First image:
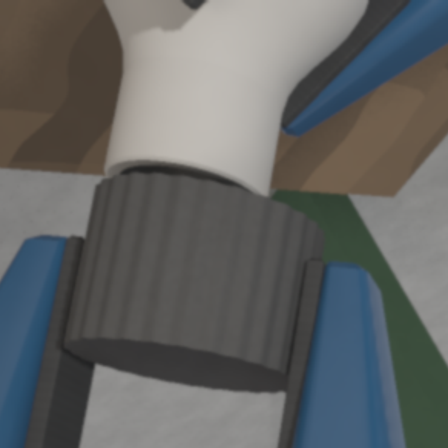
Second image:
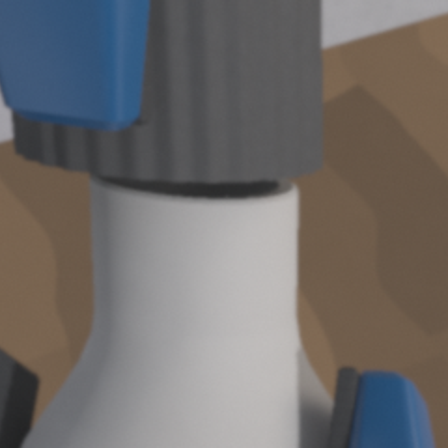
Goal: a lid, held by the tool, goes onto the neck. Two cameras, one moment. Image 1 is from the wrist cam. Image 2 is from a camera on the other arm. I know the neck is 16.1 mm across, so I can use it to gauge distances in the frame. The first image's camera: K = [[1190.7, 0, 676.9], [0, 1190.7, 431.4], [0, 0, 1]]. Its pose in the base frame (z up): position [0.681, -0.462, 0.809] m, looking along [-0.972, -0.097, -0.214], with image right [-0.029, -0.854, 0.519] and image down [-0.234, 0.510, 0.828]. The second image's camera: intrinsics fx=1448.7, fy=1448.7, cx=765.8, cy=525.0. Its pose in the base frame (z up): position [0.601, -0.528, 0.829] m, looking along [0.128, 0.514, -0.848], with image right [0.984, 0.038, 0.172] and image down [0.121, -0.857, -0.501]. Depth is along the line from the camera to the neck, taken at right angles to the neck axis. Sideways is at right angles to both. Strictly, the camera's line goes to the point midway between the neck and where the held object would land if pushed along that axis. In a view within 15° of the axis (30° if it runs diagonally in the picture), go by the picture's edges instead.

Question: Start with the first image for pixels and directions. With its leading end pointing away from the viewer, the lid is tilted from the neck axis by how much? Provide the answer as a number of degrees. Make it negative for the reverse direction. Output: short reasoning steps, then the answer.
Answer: Leading end at (213, 216)
10 mm back along its center line: (197, 306)
If it were straight, that would be at (197, 306)
The difference has a component of 1.0 px away from the viewer
At about 2.46 px/mm, that's 1.0 / 2.46 = 0.4 mm
Its tail end leans asin(0.4 / 10) = 2° that way, so its leading end points toward the viewer
So: -2
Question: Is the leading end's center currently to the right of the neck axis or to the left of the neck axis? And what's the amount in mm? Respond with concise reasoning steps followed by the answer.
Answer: Leading end at (213, 216), neck at (186, 191)
Gap along the axis ≈ 2.2 mm
Pushed straight on, it lands at (217, 197)
Its miss has a component of 31.0 px to the right
Scale that way ≈ 10.27 px/mm
Offset = 31.0 / 10.27 = 3.0 mm
So: 3.0 mm right
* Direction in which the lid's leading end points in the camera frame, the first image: [0.10, -0.98, 0.18]
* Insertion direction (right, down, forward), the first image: [0.08, -0.97, 0.21]
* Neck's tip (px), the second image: (196, 178)
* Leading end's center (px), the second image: (174, 156)
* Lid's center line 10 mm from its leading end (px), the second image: (168, 25)
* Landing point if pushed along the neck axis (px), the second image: (174, 183)
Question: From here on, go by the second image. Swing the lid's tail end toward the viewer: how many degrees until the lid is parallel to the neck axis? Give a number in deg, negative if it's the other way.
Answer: 2
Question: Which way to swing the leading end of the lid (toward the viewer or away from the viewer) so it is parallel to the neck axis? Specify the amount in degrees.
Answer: 2 deg away
